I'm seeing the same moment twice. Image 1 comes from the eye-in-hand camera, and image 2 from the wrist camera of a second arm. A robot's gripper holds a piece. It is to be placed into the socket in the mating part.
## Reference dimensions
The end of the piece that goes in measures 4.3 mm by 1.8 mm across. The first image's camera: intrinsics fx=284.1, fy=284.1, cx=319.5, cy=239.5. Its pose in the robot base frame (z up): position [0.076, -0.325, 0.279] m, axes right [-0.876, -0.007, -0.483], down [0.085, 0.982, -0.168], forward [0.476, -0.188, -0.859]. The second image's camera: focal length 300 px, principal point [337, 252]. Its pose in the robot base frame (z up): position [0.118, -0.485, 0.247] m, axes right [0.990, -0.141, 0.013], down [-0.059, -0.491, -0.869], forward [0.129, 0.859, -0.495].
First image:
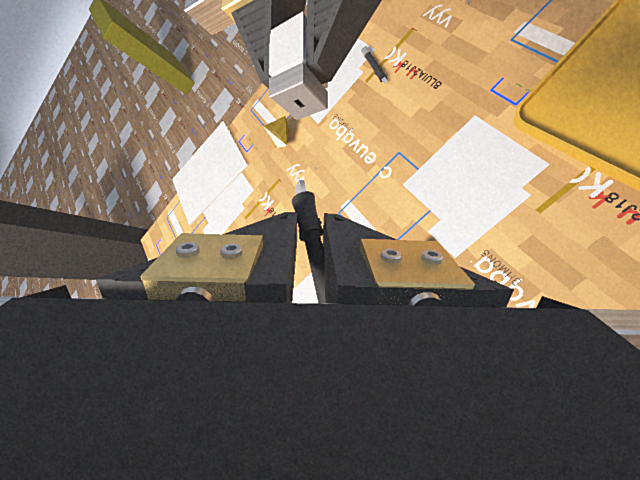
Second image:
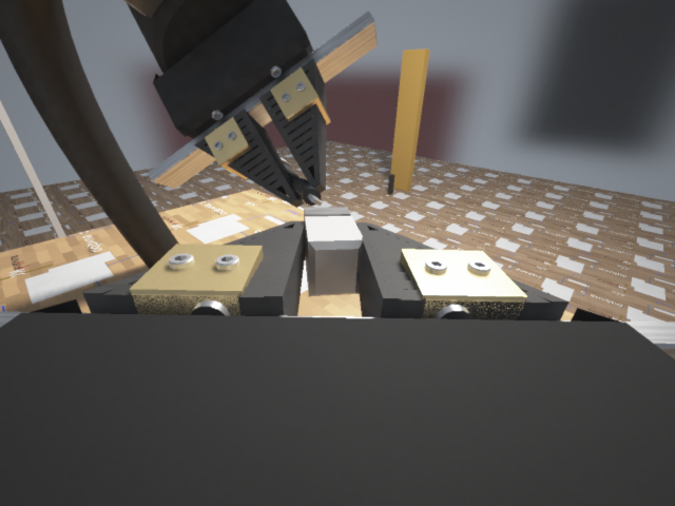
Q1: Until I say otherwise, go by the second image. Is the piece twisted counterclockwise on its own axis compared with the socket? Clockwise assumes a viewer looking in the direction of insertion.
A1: no
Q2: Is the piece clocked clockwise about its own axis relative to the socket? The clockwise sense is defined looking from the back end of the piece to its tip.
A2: yes
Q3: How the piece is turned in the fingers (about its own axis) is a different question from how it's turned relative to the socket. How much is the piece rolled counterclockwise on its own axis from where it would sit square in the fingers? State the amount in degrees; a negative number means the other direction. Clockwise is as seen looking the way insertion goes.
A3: -22
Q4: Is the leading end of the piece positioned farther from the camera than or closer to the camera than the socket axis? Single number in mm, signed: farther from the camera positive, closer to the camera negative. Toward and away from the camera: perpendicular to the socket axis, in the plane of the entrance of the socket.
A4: 0.0
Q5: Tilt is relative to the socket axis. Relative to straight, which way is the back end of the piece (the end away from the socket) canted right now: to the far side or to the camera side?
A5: Camera side
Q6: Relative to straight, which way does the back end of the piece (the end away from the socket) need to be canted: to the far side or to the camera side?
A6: Far side
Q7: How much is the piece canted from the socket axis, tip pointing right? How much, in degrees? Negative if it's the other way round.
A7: 16
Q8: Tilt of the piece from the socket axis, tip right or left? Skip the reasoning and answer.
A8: right
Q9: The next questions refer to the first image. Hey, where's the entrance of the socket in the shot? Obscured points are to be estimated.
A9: [299, 103]
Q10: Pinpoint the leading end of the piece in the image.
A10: [299, 183]
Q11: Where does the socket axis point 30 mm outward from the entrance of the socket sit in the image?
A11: [299, 183]
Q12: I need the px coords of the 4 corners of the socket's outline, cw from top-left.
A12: [293, 101], [298, 98], [305, 106], [300, 107]
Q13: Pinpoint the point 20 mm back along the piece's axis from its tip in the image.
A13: [311, 235]
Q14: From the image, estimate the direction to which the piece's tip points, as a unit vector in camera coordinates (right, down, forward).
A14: [-0.22, -0.89, 0.39]
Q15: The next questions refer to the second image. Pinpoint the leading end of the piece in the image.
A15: [317, 202]
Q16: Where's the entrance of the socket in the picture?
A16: [324, 230]
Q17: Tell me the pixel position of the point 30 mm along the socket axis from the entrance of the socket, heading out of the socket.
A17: [317, 202]
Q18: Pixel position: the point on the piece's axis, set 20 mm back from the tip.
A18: [301, 186]
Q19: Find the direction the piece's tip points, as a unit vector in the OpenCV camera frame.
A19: [0.43, 0.52, -0.74]
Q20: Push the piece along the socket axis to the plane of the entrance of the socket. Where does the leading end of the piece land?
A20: [325, 230]
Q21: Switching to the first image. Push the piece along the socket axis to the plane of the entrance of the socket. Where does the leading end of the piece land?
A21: [299, 103]
